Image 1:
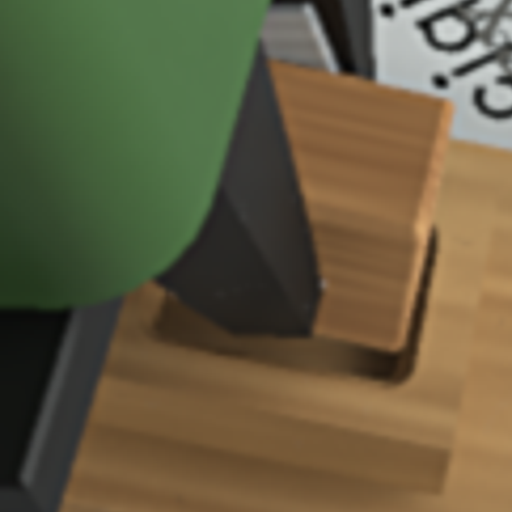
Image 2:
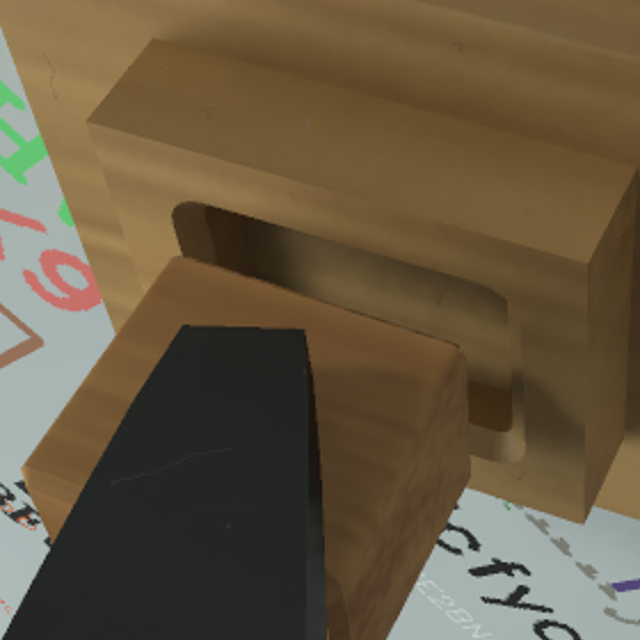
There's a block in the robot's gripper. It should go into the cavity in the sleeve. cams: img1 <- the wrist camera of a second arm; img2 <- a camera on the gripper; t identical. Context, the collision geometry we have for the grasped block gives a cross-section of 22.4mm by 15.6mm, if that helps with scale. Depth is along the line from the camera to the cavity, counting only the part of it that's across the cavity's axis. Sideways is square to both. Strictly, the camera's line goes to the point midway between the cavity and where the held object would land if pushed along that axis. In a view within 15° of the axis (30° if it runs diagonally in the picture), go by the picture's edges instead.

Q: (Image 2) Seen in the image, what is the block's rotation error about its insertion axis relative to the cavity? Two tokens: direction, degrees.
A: clockwise 2

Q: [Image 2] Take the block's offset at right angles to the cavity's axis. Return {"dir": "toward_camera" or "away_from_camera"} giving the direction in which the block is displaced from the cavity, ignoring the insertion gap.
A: {"dir": "away_from_camera"}
